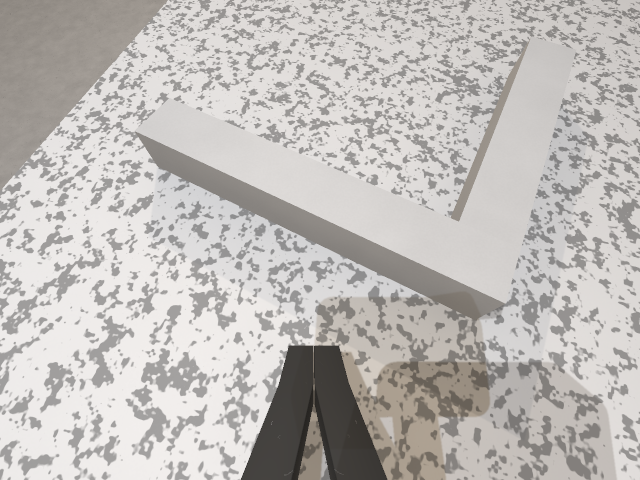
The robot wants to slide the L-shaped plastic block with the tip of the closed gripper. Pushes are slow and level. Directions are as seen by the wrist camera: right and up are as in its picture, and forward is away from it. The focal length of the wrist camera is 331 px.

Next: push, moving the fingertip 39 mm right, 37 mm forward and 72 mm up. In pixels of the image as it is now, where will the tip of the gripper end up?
(400, 171)

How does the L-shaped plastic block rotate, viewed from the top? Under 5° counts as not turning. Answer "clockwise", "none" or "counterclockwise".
none
